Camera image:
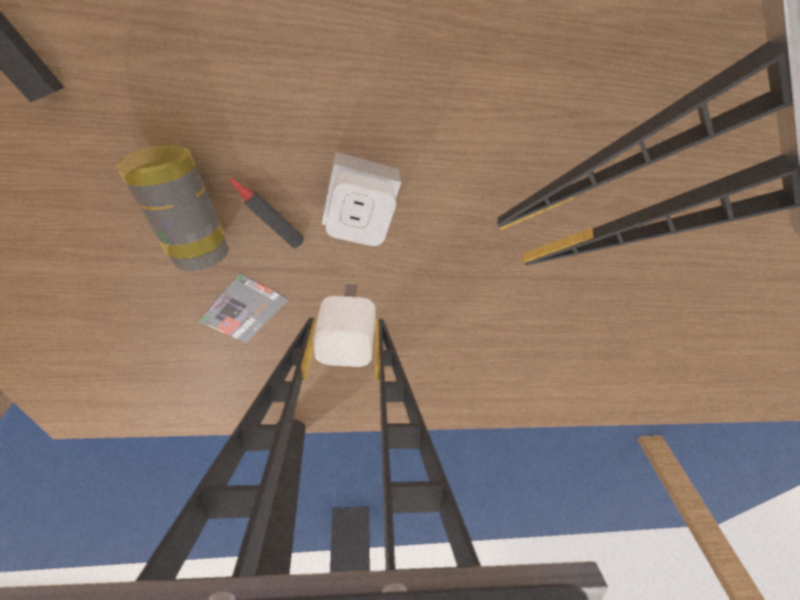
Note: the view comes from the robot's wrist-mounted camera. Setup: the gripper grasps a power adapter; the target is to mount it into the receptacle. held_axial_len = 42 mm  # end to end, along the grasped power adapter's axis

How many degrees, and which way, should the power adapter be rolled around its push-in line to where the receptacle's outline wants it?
13° clockwise.
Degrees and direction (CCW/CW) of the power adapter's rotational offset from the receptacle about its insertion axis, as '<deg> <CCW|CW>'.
13 CCW
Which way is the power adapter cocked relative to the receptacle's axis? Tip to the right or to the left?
right
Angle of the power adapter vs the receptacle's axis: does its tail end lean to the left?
yes
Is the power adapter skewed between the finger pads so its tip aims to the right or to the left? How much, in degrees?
4 degrees right
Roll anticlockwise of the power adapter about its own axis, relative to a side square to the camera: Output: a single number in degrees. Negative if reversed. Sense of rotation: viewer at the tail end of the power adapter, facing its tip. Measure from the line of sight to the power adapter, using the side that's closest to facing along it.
8
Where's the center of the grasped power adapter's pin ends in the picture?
[352, 293]
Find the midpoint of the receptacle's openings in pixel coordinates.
[356, 210]
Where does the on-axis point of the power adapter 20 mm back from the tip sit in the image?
[348, 318]
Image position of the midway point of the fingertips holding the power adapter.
[346, 324]
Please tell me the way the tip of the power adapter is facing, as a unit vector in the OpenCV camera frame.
[0.01, -0.66, 0.75]
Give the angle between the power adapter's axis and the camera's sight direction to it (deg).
41
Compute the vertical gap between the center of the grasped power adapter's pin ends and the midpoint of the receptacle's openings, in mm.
89.9
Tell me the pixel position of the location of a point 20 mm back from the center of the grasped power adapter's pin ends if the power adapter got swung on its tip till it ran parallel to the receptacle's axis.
[351, 319]
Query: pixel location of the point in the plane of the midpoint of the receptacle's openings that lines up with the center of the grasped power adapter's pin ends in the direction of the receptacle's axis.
[353, 212]
